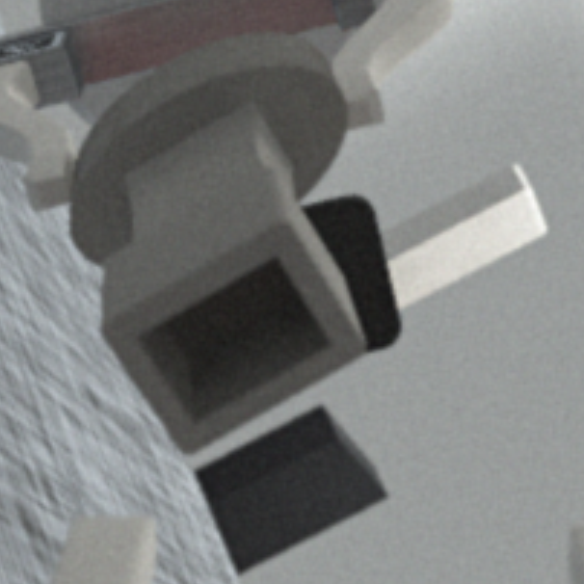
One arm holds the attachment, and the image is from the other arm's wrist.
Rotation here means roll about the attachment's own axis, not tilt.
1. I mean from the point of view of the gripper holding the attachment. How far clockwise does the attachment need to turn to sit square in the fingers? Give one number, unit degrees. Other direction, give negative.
-16.2
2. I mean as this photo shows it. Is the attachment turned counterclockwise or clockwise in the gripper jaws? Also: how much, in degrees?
Counterclockwise, 16.2°
